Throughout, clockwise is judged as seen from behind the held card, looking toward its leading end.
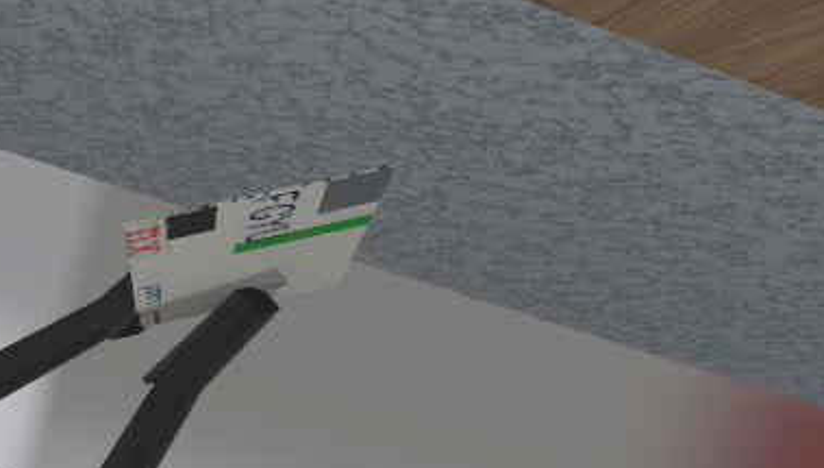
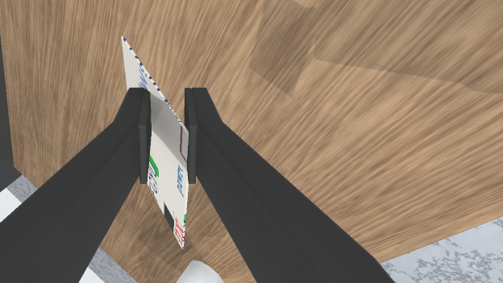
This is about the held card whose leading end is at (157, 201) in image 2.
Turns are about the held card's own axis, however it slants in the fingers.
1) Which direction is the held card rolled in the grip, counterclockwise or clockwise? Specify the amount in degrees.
counterclockwise, 27 degrees

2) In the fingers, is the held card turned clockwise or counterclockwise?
counterclockwise
